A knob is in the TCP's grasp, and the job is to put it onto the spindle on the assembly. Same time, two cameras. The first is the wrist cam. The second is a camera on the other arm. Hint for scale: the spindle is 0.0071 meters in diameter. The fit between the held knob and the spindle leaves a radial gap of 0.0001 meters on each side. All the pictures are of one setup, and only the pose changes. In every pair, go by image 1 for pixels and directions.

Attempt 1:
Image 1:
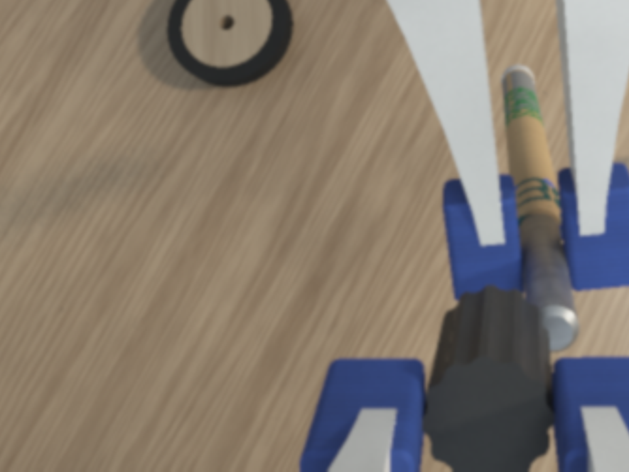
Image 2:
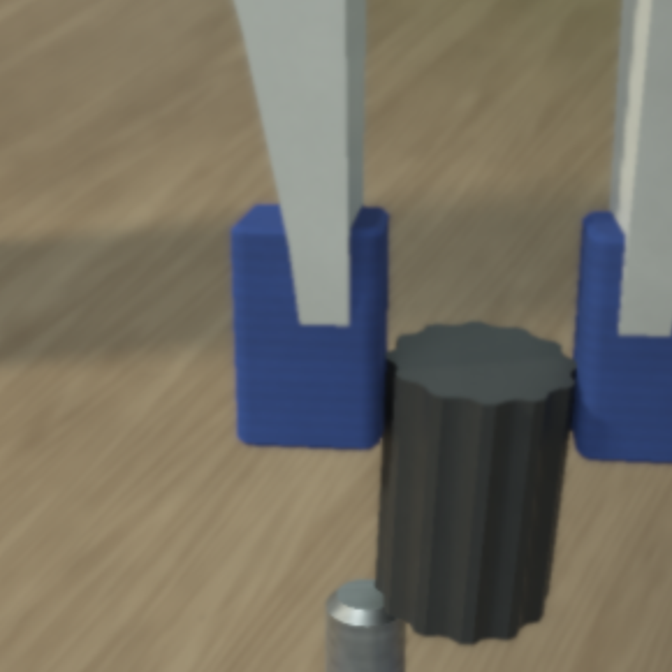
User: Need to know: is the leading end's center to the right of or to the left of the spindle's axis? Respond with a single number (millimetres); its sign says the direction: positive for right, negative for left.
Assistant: -8.1

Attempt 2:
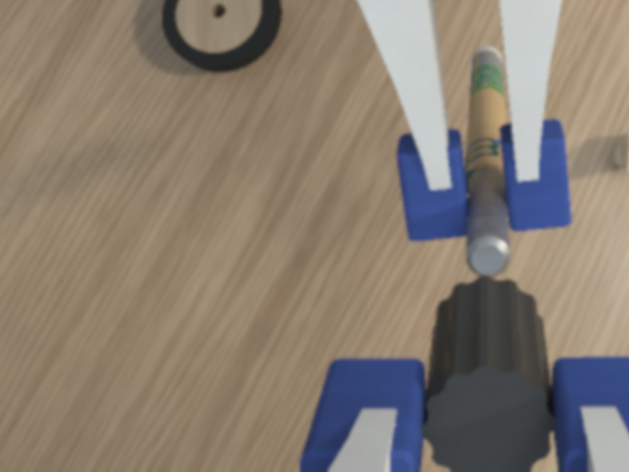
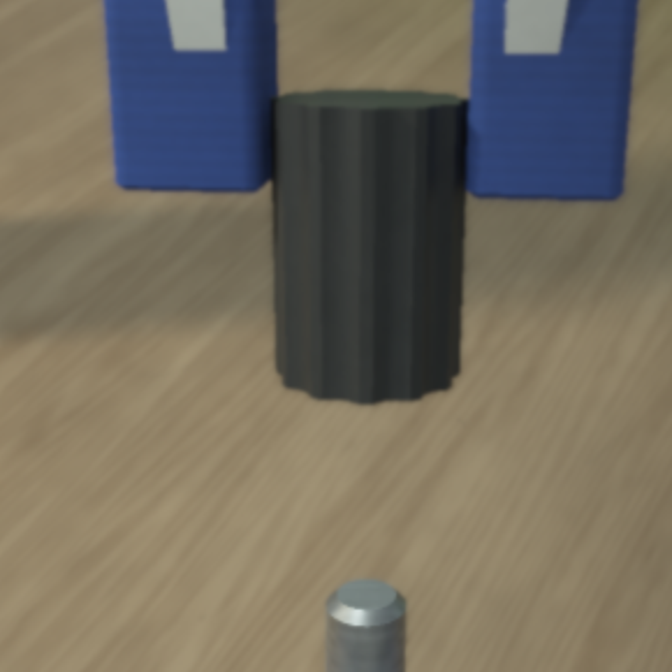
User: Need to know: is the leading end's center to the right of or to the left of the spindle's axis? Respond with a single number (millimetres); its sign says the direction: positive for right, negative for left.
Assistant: 0.0
